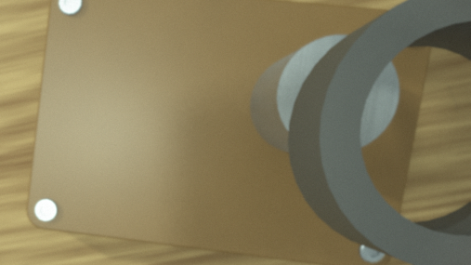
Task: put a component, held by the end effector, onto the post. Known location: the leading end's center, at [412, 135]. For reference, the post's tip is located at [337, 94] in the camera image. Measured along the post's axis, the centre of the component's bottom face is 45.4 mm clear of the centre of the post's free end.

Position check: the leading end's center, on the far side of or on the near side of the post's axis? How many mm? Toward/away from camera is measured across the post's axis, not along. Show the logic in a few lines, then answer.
Leading end at [412, 135], post at [337, 94]
Gap along the axis ≈ 45.4 mm
Pushed straight on, it lands at [325, 140]
Its miss has a component of 16.9 px to the near side
Scale that way ≈ 4.97 px/mm
Offset = 16.9 / 4.97 = 3.4 mm
So: Near side, 3.4 mm

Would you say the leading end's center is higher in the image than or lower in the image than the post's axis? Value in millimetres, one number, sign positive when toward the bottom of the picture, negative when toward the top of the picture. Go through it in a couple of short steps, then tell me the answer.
Leading end at [412, 135], post at [337, 94]
Gap along the axis ≈ 45.4 mm
Pushed straight on, it lands at [325, 140]
Its miss has a component of 43.0 px toward the bottom of the picture
Scale that way ≈ 4.74 px/mm
Offset = 43.0 / 4.74 = 9.1 mm
So: 9.1

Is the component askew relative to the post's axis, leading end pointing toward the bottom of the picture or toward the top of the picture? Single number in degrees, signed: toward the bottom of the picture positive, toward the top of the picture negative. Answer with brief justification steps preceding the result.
Leading end at [412, 135]
10 mm back along its center line: [440, 132]
If it were straight, that would be at [442, 133]
The difference has a component of 1.4 px toward the top of the picture
At about 7.35 px/mm, that's 1.4 / 7.35 = 0.2 mm
Its back end leans asin(0.2 / 10) = 1° that way, so its leading end points toward the bottom of the picture
So: 1

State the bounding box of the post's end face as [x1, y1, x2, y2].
[277, 34, 399, 153]

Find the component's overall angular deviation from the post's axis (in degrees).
2 deg
